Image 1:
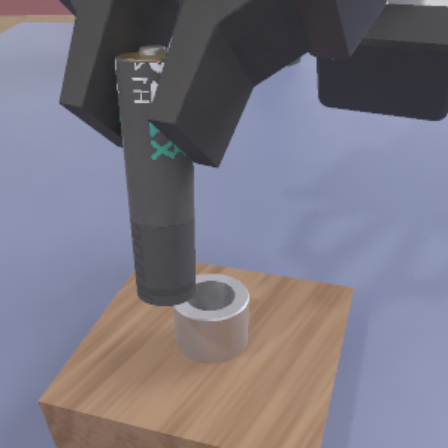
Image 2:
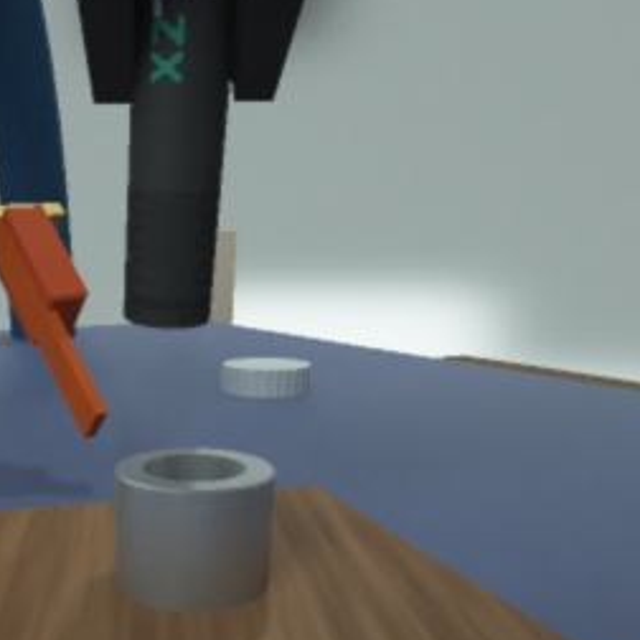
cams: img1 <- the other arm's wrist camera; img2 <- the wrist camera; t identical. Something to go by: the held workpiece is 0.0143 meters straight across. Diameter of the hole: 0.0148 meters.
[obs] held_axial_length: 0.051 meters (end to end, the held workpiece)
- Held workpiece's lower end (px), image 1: (166, 292)
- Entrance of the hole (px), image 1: (210, 295)
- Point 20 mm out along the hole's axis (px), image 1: (208, 236)
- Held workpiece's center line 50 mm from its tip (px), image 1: (153, 55)
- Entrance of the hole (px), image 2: (194, 467)
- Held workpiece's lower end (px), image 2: (166, 320)
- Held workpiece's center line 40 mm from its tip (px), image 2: (183, 29)
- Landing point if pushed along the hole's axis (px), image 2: (165, 429)
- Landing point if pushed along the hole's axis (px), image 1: (172, 347)
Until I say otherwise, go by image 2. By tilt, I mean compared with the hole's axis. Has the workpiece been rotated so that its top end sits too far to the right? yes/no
yes
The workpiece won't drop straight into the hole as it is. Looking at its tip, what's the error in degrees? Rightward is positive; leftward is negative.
-3.0°
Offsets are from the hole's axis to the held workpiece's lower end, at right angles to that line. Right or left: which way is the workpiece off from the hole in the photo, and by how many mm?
Left, 4.6 mm
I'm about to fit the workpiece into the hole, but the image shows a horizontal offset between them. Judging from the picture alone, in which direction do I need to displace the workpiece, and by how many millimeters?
Right, 4.6 mm.
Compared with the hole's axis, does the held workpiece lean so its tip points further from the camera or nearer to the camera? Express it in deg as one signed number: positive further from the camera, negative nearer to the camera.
7.0
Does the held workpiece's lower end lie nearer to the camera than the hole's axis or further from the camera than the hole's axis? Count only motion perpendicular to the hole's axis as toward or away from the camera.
Further
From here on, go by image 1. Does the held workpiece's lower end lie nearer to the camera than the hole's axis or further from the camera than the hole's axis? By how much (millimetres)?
Nearer, 22.0 mm
